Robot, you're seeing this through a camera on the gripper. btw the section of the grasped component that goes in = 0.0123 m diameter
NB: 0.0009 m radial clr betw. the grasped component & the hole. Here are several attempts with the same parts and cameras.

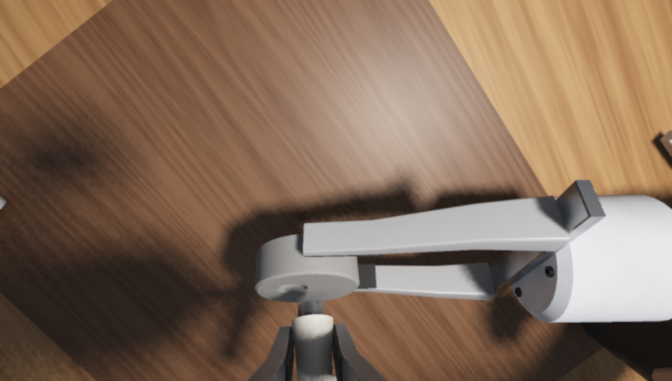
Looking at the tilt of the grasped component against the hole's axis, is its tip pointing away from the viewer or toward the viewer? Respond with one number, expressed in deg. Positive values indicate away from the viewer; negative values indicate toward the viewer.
+4
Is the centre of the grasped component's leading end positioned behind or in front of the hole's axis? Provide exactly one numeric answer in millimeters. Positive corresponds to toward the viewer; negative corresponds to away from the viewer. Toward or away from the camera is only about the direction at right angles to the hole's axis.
+7.1
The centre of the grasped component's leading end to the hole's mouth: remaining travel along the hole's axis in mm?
9.5 mm

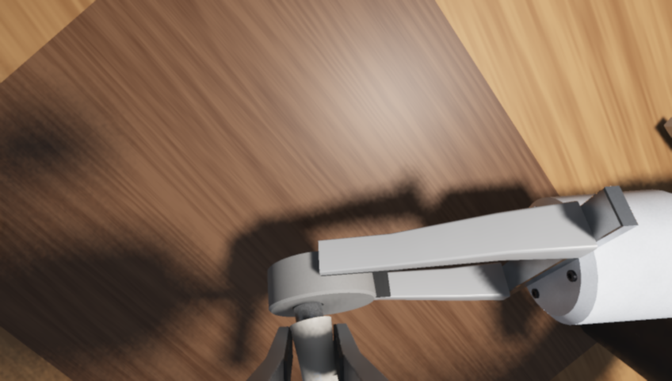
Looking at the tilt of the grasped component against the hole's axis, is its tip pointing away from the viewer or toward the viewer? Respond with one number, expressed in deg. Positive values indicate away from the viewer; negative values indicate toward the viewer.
0
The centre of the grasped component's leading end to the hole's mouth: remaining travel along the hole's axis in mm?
0.7 mm

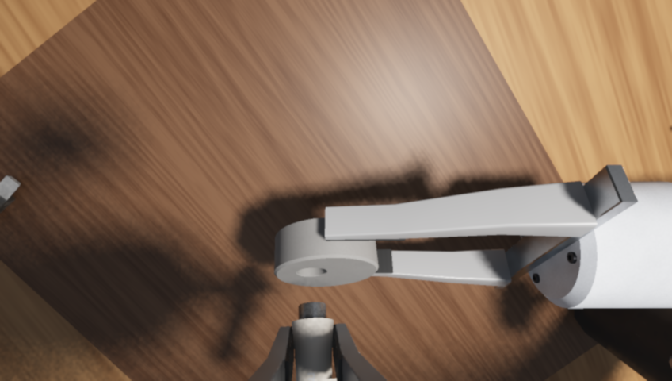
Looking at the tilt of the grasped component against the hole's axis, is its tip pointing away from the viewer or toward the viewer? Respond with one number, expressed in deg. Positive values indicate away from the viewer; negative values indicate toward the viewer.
0
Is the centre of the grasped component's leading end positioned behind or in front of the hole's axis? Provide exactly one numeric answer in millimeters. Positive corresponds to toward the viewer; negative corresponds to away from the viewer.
+4.2
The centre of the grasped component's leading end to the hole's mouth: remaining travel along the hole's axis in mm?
15.8 mm

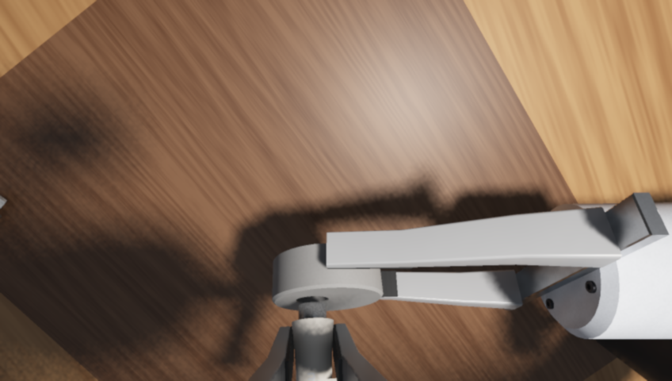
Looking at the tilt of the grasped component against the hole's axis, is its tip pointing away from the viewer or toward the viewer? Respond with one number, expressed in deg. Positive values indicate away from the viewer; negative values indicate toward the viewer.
0
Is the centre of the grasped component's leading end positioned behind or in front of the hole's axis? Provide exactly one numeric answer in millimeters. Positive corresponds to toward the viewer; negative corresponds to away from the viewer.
0.0
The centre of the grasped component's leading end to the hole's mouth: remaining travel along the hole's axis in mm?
2.1 mm

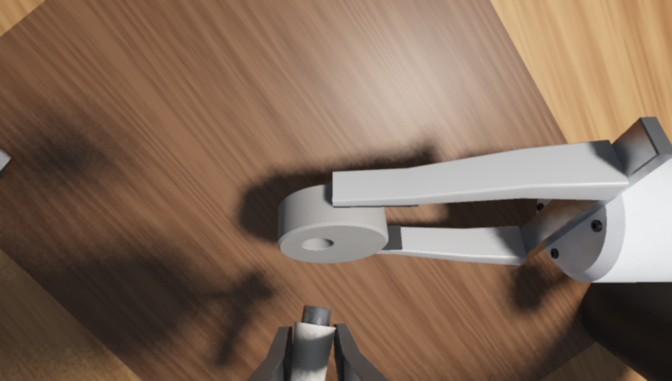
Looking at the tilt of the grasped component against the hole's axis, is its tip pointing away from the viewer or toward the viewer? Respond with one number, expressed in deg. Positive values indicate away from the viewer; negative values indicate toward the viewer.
-10
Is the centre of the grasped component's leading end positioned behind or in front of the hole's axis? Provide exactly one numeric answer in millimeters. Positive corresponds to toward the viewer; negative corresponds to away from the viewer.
-9.5
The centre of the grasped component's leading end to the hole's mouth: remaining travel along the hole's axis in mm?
25.1 mm

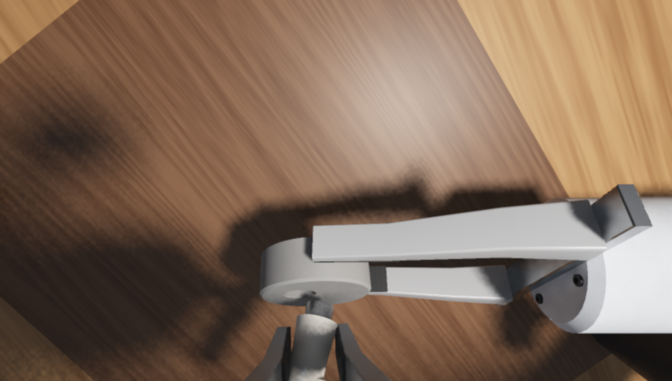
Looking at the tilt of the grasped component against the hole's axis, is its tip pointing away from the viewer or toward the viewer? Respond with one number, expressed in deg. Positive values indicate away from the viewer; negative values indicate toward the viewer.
+5
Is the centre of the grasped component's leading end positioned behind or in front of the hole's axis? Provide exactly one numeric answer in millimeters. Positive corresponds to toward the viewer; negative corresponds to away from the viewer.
-2.6
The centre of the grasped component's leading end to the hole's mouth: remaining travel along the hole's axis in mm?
4.6 mm

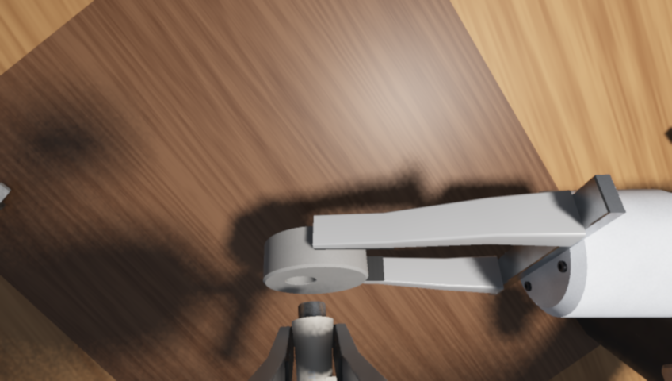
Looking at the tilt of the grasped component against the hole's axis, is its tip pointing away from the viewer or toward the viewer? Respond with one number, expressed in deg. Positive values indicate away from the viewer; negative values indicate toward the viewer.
+2
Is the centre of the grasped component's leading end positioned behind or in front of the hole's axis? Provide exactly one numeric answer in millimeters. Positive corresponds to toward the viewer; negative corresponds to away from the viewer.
+4.6
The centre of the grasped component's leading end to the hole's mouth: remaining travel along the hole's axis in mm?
12.1 mm

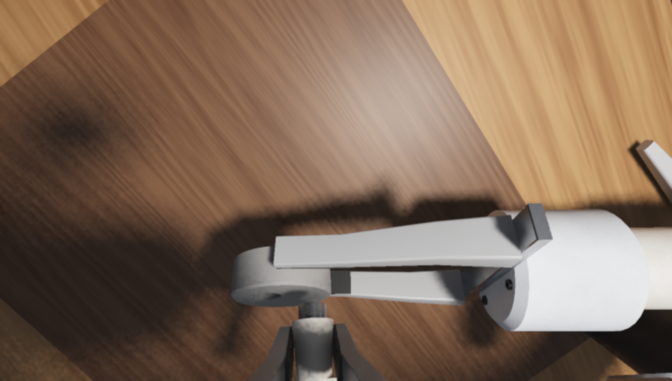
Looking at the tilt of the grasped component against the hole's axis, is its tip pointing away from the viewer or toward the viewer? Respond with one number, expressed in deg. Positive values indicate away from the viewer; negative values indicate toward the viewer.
0
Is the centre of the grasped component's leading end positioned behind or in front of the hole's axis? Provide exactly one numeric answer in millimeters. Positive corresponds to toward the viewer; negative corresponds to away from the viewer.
+21.3
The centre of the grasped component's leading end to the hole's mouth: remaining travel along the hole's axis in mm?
9.2 mm
